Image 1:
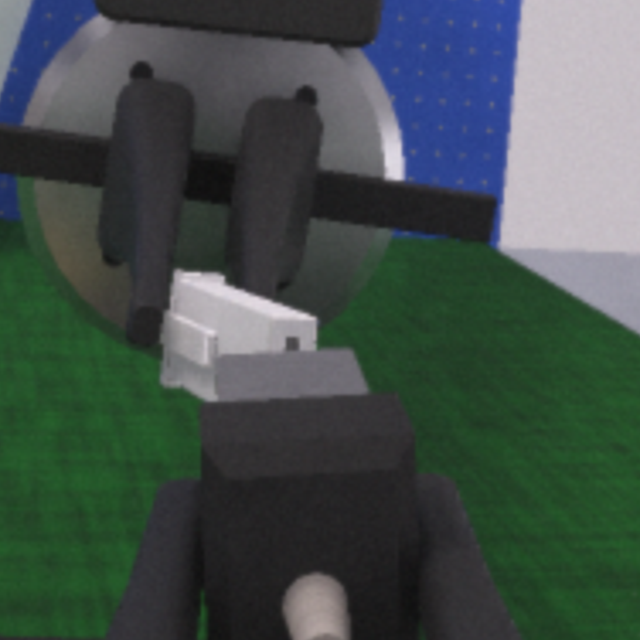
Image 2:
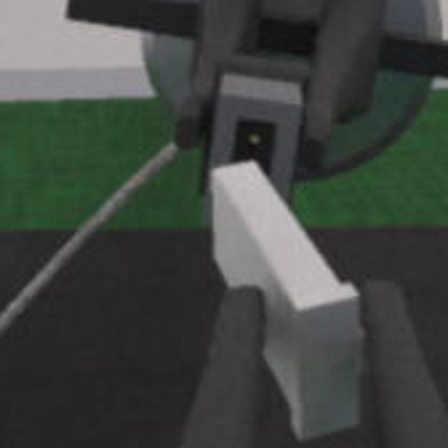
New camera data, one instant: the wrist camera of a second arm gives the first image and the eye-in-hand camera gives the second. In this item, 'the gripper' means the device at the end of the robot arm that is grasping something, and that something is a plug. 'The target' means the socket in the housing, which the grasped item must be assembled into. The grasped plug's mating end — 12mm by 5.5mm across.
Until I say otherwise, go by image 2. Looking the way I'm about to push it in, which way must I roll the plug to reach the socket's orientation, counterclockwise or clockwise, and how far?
Clockwise, 11.2°.
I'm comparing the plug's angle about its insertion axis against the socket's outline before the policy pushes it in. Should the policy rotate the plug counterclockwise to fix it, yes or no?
No.
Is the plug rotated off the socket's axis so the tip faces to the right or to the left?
Left
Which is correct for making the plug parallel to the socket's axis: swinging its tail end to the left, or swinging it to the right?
Left
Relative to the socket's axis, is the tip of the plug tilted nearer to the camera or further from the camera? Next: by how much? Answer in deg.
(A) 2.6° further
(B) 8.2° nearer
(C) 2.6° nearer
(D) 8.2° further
B
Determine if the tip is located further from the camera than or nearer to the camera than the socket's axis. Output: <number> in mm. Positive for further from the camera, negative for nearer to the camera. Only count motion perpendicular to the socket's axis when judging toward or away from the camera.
-0.2
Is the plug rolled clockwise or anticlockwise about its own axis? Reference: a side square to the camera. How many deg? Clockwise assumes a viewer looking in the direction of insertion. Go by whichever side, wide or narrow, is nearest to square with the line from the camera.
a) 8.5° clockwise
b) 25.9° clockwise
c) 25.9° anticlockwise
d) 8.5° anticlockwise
b
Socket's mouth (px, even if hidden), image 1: [287, 456]
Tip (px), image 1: [289, 375]
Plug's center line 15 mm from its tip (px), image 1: [234, 349]
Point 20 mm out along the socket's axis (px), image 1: [271, 375]
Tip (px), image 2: [234, 209]
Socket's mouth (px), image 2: [251, 163]
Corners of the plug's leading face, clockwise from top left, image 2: [211, 168], [255, 159], [257, 250], [214, 259]
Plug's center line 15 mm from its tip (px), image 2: [275, 278]
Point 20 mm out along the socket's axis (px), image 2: [248, 214]
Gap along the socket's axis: 19.4 mm
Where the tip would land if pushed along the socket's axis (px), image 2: [239, 161]
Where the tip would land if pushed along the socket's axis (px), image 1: [307, 454]
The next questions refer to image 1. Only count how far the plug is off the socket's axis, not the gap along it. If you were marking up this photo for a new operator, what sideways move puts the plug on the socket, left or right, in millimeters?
Left, 1.7 mm
